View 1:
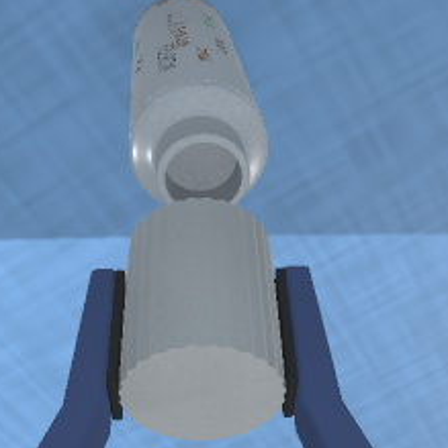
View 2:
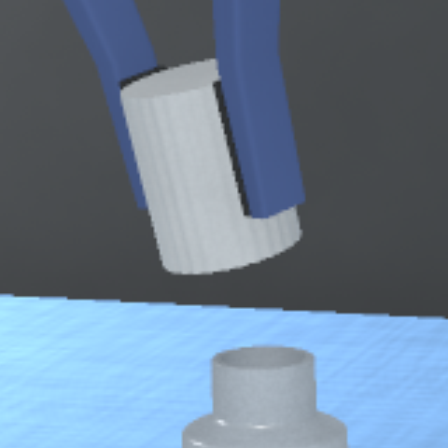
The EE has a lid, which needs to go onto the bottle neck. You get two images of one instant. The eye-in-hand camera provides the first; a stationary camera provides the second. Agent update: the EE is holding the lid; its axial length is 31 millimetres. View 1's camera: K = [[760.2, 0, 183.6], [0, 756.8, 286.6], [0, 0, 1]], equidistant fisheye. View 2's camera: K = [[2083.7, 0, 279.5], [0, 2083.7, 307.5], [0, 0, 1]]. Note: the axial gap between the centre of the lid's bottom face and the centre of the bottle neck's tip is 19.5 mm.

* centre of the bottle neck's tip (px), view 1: (203, 177)
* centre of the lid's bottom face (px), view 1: (199, 251)
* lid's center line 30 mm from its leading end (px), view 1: (202, 392)
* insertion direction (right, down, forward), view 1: [-0.05, -0.56, 0.83]
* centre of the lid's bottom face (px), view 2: (232, 249)
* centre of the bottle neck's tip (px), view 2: (263, 357)
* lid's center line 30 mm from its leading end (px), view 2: (191, 81)
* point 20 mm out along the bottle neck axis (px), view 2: (260, 244)
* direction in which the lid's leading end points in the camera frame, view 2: [0.22, 0.93, 0.30]
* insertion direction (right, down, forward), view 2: [0.02, 0.98, 0.20]
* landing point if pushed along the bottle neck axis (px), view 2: (234, 359)
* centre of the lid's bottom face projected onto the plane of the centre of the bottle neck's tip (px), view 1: (193, 199)

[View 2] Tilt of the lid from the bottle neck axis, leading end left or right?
right

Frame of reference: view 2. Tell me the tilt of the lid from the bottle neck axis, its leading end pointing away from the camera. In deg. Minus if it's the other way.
6

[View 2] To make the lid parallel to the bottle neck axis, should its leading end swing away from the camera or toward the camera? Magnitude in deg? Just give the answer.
toward, 6°

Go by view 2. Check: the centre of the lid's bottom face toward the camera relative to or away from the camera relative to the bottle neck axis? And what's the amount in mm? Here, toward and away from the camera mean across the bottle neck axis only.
toward, 1 mm

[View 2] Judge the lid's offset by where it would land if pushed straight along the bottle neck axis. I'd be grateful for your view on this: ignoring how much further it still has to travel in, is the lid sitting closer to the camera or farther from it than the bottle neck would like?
closer

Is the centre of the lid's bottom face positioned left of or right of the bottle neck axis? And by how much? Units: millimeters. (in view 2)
left, 5 mm

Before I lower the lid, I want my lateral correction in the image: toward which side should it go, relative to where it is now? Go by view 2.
The right.

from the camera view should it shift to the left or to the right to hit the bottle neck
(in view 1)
to the right
